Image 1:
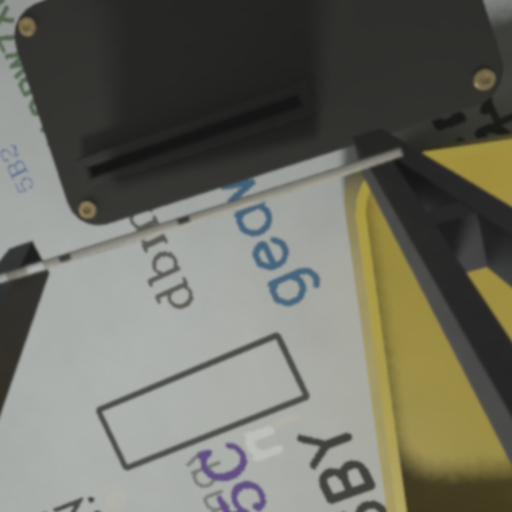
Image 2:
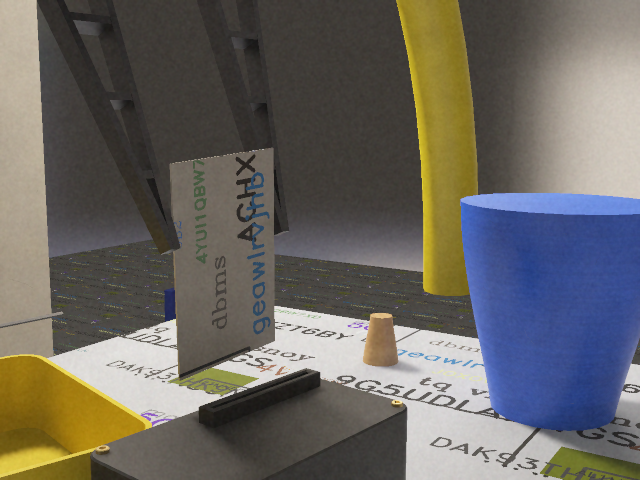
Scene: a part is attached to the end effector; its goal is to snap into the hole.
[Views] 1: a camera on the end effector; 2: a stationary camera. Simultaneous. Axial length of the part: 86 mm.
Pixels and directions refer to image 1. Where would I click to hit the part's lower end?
x=211, y=216
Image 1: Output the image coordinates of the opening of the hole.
x=191, y=136
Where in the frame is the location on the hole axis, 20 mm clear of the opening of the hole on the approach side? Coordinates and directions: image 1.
x=178, y=135
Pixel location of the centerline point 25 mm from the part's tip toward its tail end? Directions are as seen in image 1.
x=204, y=218
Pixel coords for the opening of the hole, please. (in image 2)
x=263, y=387
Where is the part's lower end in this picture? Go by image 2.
x=229, y=359
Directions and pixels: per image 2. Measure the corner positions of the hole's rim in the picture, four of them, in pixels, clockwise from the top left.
x=209, y=405, x=306, y=370, x=311, y=371, x=213, y=407
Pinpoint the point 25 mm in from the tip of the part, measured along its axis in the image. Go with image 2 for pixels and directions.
x=228, y=303
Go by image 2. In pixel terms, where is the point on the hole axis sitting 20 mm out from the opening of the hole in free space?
x=263, y=339
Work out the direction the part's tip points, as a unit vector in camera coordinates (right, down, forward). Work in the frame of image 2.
[-0.01, 0.97, 0.26]
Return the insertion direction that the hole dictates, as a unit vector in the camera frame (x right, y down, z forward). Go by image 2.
[-0.01, 0.99, 0.16]
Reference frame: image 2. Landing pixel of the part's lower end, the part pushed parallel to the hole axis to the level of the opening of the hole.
x=229, y=376
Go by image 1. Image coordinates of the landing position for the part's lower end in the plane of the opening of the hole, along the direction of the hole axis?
x=214, y=213
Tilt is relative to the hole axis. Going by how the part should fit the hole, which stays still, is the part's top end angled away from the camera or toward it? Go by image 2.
The top end is angled 6 degrees toward the camera.
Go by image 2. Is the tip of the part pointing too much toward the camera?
No
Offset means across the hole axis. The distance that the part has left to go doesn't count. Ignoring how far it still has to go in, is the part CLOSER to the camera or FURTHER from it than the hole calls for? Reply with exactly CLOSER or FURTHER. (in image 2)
FURTHER
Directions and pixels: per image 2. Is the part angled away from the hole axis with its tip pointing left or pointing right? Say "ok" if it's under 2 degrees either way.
ok
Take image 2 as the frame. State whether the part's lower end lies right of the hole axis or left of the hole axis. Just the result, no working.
Left
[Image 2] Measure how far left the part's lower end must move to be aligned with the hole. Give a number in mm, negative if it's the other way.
-13.7
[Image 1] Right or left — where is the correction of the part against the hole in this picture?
Left
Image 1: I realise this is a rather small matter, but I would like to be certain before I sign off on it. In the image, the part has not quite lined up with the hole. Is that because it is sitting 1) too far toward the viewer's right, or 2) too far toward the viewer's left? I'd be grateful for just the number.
1
